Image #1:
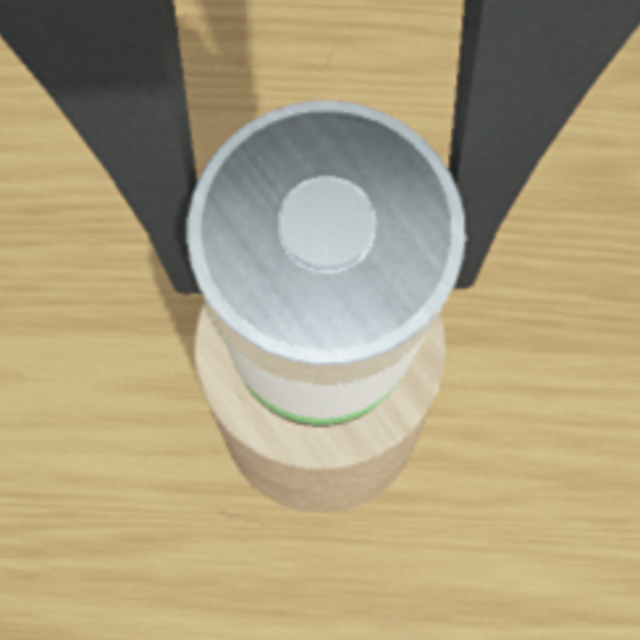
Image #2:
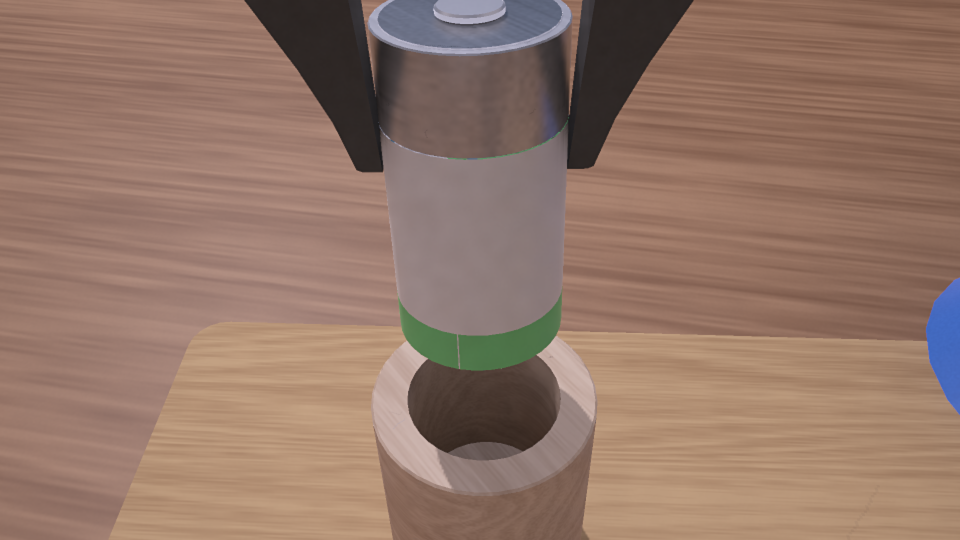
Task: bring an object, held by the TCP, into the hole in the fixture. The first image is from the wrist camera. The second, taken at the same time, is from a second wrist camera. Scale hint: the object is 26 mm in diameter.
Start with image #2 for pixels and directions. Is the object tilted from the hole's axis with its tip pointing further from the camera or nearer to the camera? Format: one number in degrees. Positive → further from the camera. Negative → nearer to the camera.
-7
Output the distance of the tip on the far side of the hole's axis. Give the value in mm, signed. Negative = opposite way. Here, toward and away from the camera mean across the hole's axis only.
3.2
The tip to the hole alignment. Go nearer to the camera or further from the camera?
Nearer
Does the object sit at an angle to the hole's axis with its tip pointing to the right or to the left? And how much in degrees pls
Right, 1°
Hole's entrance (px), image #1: (319, 343)
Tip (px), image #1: (321, 331)
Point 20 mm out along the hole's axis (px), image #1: (319, 300)
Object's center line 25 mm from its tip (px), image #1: (323, 289)
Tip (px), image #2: (480, 317)
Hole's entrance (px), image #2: (484, 395)
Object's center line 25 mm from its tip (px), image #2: (476, 183)
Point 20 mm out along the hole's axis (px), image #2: (482, 315)
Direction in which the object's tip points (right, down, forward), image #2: [0.03, 0.80, 0.59]
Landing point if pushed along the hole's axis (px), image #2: (482, 381)
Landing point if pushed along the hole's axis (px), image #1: (321, 363)
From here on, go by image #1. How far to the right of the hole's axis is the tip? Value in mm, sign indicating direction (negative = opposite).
0.2
